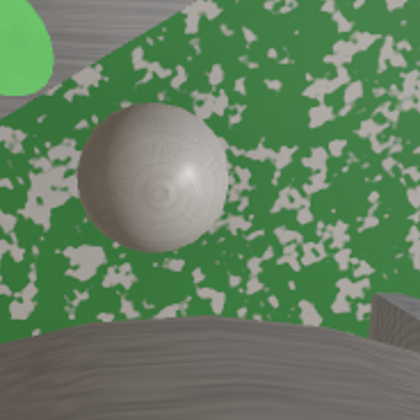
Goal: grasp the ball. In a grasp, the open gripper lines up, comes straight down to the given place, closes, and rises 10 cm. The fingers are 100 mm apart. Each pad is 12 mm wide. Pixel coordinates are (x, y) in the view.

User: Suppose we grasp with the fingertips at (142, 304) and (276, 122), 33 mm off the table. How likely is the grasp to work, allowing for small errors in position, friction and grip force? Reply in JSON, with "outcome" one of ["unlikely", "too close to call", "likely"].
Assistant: {"outcome": "unlikely"}
